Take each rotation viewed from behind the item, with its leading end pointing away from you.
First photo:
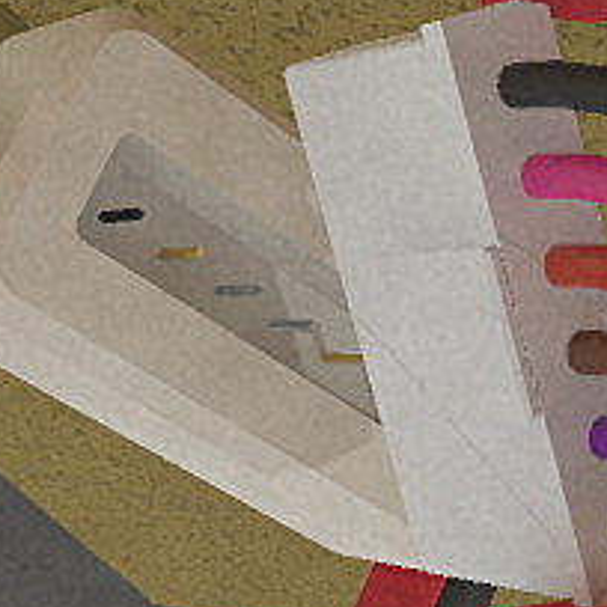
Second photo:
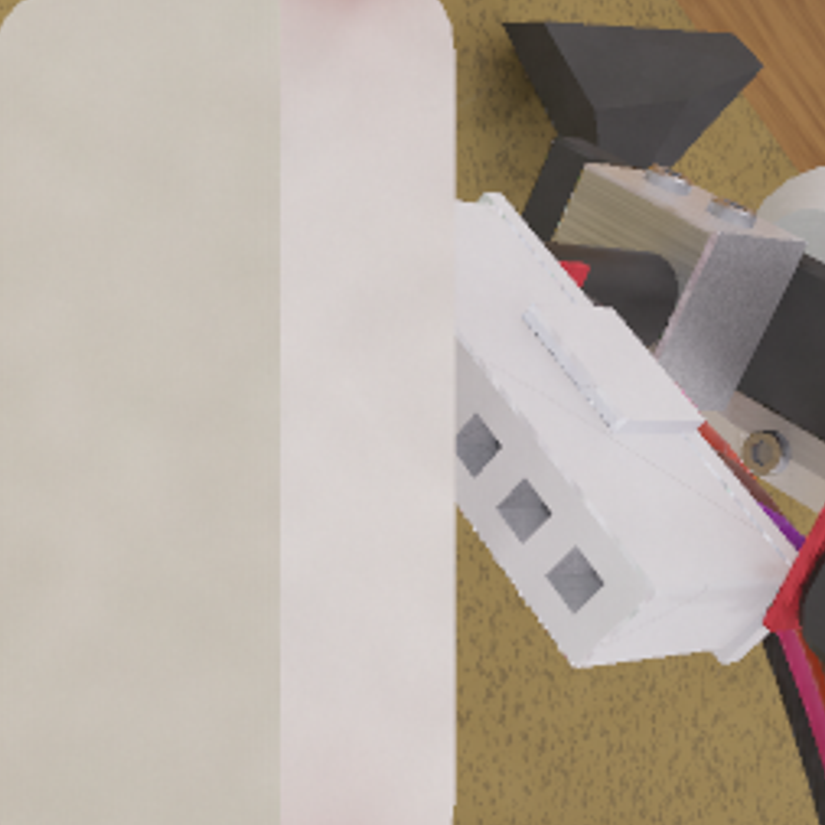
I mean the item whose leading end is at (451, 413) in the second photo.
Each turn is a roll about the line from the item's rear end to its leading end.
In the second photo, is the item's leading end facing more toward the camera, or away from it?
toward

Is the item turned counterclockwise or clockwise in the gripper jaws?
counterclockwise

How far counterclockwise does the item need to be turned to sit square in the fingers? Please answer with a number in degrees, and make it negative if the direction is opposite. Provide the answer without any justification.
-18
